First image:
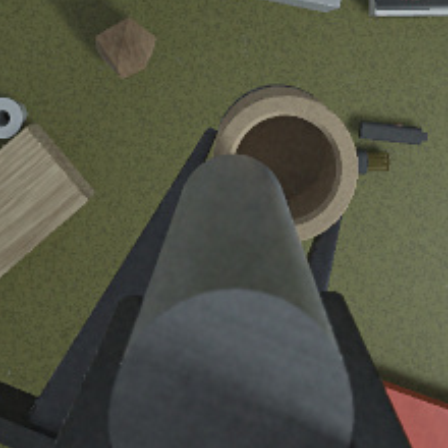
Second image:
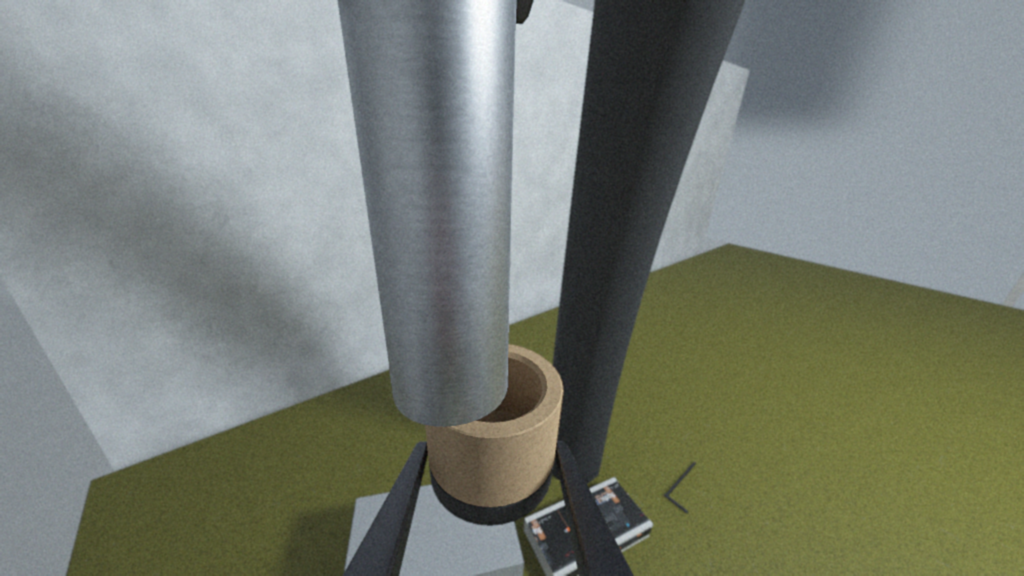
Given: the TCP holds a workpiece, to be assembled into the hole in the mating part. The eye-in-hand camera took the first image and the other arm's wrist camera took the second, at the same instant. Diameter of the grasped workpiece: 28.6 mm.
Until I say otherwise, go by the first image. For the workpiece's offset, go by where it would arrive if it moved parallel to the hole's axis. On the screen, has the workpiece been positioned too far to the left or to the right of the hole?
It has been positioned too far to the left.
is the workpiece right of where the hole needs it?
no
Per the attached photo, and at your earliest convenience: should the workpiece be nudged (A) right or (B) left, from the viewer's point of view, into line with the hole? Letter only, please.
A
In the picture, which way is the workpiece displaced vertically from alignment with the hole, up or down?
Down
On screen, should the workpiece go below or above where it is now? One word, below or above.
above
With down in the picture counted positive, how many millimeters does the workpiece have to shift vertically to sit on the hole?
-8.2 mm
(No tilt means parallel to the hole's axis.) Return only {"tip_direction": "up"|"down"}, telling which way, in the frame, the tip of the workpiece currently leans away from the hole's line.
{"tip_direction": "down"}
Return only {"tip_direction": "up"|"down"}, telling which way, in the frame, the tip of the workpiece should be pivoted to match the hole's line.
{"tip_direction": "up"}
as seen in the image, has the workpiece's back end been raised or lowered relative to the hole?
it's been raised.
